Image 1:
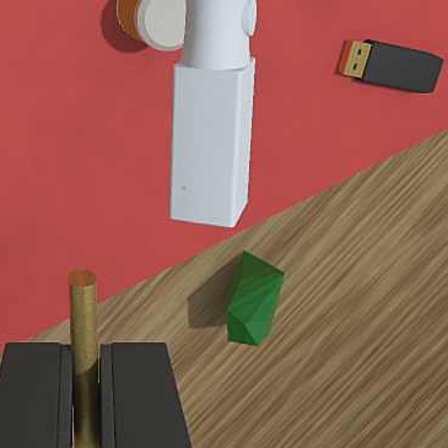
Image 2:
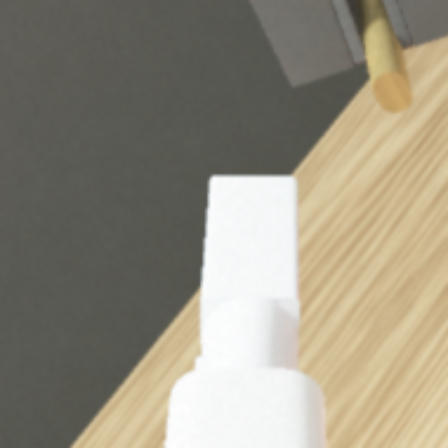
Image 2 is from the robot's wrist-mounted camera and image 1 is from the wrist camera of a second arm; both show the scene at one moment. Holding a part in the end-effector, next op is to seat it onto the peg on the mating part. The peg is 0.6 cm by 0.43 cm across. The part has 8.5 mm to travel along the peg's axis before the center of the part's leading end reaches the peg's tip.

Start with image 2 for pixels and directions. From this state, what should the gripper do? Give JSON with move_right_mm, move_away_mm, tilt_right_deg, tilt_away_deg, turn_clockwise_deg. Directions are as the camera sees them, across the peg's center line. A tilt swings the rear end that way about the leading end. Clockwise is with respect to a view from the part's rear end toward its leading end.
{"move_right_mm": 18.5, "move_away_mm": -10.9, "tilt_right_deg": 1, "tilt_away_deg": 0, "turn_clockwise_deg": -29}
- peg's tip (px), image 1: x=82, y=278
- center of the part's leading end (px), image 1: x=208, y=210
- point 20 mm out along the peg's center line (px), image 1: x=78, y=157
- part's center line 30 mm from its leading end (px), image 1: x=216, y=26
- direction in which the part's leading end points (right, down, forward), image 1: [0.00, 0.97, 0.26]
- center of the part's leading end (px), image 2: x=254, y=217
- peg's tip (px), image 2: x=392, y=92
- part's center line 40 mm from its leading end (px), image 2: x=247, y=440
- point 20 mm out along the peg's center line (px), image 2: x=408, y=176
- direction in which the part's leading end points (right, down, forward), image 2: [0.01, -0.45, 0.89]
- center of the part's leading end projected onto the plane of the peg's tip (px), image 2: x=253, y=181
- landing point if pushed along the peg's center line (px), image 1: x=208, y=259

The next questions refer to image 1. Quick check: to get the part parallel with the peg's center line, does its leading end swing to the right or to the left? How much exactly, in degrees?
right, 1.5 degrees
